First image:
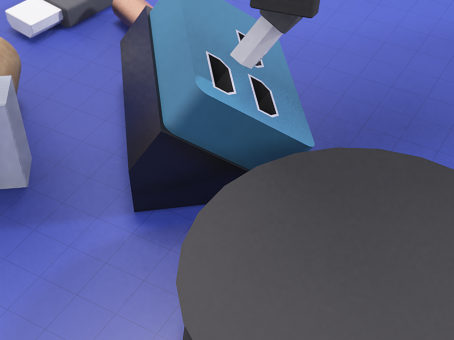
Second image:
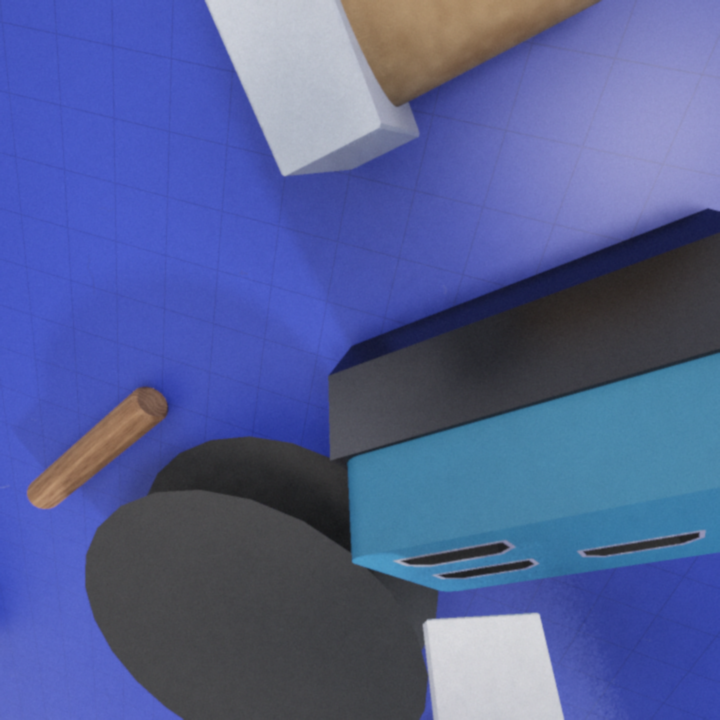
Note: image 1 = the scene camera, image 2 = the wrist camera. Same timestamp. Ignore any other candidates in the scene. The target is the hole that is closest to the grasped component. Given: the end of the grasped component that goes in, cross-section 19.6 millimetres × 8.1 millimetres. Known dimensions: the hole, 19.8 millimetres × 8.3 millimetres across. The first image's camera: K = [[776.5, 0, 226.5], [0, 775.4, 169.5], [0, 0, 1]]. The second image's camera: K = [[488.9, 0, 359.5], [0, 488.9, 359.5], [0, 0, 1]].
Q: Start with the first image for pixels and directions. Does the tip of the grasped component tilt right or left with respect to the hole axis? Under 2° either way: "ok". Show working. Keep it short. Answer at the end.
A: Tip at [247, 56]
10 mm back along its center line: [265, 34]
If it were straight, that would be at [265, 34]
The difference has a component of 0.0 px left
At about 3.03 px/mm, that's 0.0 / 3.03 = 0.0 mm
Its tail end leans asin(0.0 / 10) = 0° that way
Final answer: ok
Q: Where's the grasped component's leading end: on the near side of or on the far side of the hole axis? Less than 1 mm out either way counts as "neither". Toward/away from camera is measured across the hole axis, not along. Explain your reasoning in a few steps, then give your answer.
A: The first image: tip at [247, 56], hole at [221, 74]
The second image: tip at [477, 618], hole at [456, 555]
Let g be the gap along the axis, d the offset away from the first image's camera, and s the offset to the right in the first image
s ≈ 2.7 mm
In the first image it looks 10.4 mm out along the axis: 0.92 g + 0.4 d = 10.4
In the second image it looks 1.9 mm across the axis (right is positive): 0.99 d - 0.16 s = 1.9
Solving: g = 10.3 mm, d = 2.4 mm
Final answer: Far side
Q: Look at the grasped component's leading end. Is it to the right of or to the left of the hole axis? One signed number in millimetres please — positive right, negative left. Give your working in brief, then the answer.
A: Tip at [247, 56], hole at [221, 74]
Gap along the axis ≈ 10.3 mm
Pushed straight in, it lands at [229, 77]
Its miss has a component of 8.0 px right
Scale that way ≈ 2.94 px/mm
Offset = 8.0 / 2.94 = 2.7 mm
Final answer: +2.7
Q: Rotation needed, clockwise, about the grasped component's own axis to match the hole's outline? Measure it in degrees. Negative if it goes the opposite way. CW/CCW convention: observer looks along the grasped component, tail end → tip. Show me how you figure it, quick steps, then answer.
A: Across its tip, its midline runs from [238, 48] to [256, 64]
Matched to the hole, that would run from [237, 50] to [256, 61]
So it's rolled about 32° clockwise
Final answer: -32
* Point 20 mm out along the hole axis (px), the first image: [256, 31]
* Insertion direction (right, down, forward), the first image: [-0.59, 0.65, 0.48]
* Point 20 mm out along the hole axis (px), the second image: [477, 684]
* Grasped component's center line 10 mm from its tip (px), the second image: [489, 686]
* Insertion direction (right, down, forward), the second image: [-0.06, -0.83, 0.56]
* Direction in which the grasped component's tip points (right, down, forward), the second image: [-0.06, -0.83, 0.56]
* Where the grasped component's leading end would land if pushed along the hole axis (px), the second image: [467, 558]
